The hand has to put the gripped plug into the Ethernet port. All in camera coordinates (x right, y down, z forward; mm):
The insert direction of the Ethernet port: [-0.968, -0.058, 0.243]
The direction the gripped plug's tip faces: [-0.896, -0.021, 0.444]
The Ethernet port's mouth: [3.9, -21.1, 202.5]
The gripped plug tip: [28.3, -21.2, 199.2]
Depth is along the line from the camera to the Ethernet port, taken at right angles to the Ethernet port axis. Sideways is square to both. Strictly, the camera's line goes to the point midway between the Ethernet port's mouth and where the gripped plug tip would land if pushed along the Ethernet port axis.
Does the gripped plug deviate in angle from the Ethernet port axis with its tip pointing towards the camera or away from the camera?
Away
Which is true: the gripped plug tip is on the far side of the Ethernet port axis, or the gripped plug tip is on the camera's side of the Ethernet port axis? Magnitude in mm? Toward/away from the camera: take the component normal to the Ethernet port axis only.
3.0 mm to the far side
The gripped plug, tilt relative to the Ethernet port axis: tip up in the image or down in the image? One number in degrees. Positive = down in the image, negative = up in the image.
3.2
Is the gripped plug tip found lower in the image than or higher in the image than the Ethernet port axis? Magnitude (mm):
1.2 mm higher
